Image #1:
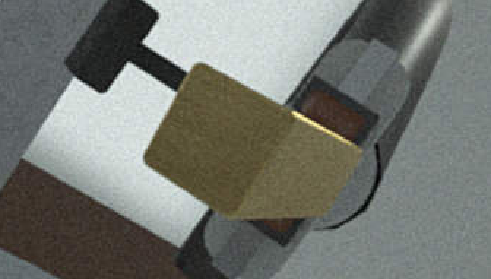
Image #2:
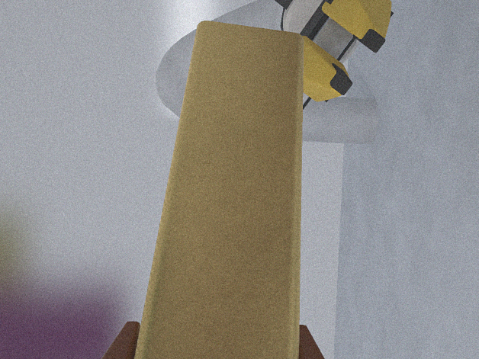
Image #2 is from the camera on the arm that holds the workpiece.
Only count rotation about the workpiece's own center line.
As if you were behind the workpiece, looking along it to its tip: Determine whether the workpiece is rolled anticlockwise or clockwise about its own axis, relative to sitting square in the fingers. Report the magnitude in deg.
Clockwise, 4°
